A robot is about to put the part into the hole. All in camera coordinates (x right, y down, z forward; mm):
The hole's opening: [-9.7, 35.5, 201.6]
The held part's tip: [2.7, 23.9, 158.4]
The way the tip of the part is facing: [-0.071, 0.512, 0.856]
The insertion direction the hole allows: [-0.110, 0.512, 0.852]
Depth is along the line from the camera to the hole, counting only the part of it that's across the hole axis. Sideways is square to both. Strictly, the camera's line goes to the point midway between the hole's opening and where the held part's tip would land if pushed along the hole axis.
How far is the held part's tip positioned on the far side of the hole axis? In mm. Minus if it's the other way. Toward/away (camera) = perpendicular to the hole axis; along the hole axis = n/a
-10
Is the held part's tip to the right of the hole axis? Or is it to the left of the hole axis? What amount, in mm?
10 mm right
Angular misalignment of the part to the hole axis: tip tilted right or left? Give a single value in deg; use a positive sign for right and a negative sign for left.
2
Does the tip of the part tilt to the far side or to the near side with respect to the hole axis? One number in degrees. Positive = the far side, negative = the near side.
1
